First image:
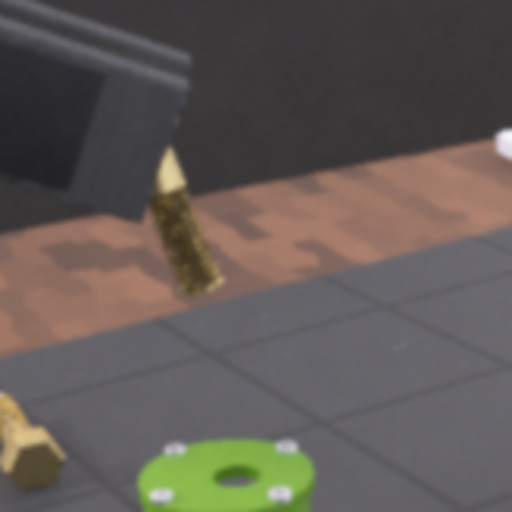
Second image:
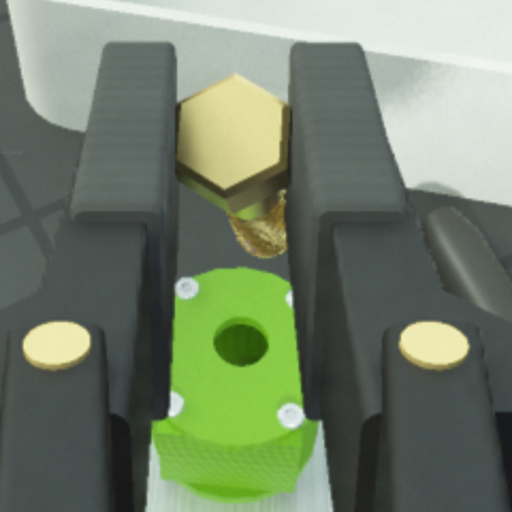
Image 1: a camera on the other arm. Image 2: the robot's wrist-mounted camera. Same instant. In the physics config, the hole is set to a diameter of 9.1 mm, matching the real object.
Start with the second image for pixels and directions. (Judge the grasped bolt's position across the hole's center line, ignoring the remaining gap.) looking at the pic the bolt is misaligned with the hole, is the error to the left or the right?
to the right
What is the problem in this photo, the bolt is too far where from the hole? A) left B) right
B
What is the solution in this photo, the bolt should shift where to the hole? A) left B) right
A
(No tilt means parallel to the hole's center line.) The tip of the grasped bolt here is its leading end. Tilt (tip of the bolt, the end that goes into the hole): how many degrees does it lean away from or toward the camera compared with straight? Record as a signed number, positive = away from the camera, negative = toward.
18°
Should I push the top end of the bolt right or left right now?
Right
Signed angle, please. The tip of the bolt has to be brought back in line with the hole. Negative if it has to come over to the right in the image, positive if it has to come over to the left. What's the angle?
7°
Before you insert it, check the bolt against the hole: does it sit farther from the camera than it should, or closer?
Closer
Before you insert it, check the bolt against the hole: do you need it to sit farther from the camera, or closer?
Farther
